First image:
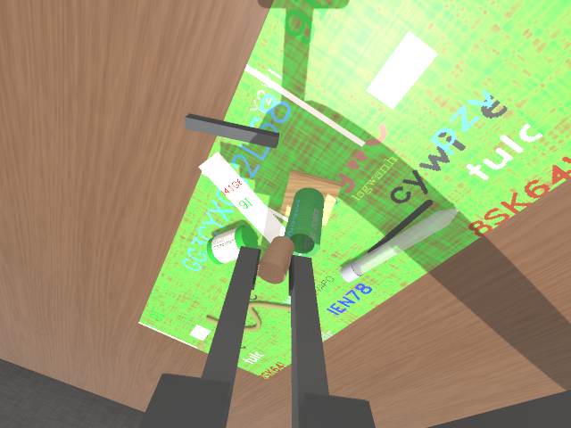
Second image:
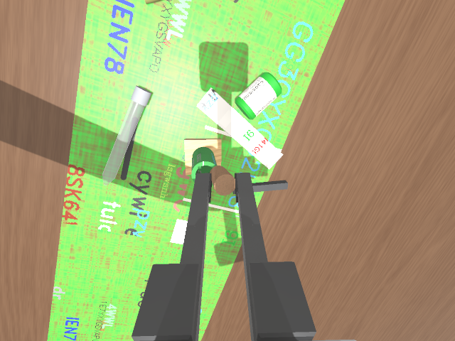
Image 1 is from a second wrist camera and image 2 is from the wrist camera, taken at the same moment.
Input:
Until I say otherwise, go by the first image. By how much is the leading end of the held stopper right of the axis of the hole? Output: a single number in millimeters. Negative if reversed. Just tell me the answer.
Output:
-11.1
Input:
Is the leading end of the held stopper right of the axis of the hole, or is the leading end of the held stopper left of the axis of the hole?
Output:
Left
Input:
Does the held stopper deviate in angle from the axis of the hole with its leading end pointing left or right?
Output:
Right
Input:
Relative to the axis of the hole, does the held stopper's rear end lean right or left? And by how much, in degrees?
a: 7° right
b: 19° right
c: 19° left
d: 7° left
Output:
d
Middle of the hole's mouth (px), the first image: [301, 243]
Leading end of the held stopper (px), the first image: [283, 245]
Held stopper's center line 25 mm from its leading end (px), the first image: [270, 272]
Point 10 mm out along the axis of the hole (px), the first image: [299, 254]
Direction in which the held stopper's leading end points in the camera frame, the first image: [0.29, -0.55, 0.79]
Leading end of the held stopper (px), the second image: [218, 173]
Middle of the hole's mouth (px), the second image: [205, 174]
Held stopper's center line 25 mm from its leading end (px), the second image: [225, 184]
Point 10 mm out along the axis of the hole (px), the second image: [205, 178]
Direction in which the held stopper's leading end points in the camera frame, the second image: [-0.26, -0.33, 0.91]
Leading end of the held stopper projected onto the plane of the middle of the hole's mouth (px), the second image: [217, 172]
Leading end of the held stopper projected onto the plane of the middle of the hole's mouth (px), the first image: [284, 241]
